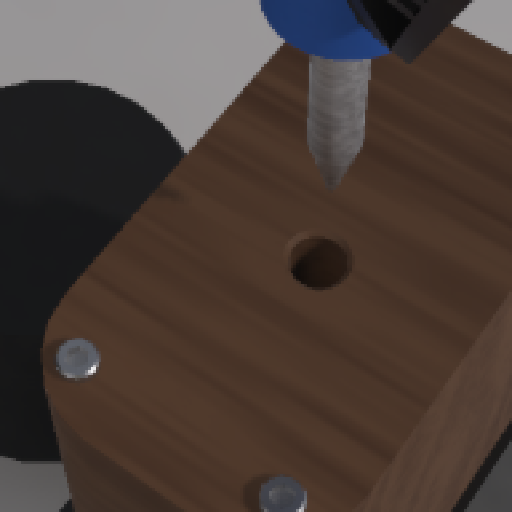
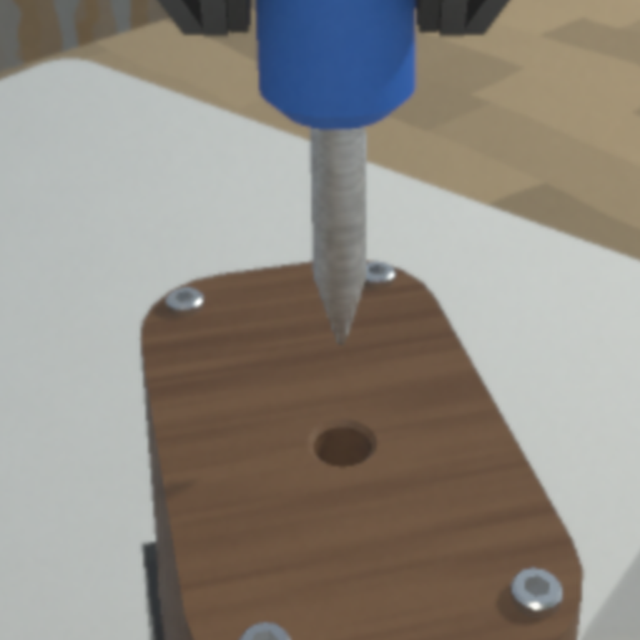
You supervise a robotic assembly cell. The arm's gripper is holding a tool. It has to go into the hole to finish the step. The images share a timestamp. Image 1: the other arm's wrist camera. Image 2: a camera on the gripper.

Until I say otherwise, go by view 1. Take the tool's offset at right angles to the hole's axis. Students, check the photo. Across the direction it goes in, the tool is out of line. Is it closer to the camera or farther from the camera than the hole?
Farther
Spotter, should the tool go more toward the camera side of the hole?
Yes
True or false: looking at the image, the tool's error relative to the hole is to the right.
True
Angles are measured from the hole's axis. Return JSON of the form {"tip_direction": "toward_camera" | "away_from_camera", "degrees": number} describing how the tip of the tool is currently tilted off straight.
{"tip_direction": "toward_camera", "degrees": 2}
